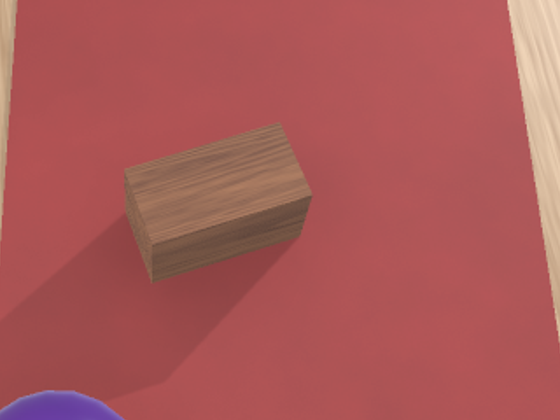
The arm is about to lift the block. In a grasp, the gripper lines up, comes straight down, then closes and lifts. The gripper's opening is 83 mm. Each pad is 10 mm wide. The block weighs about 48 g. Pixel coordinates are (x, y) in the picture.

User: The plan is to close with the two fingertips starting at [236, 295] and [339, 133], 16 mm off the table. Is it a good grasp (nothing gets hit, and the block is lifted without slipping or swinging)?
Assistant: No.
